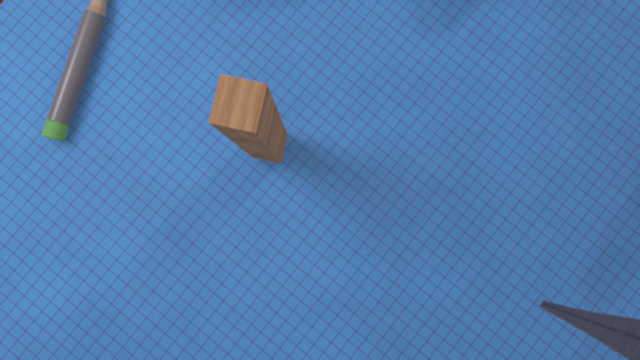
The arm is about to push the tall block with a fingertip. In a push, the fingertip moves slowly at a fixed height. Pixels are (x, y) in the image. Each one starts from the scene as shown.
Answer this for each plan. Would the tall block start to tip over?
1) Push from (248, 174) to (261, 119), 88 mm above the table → Yes
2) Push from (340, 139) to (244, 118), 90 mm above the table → Yes
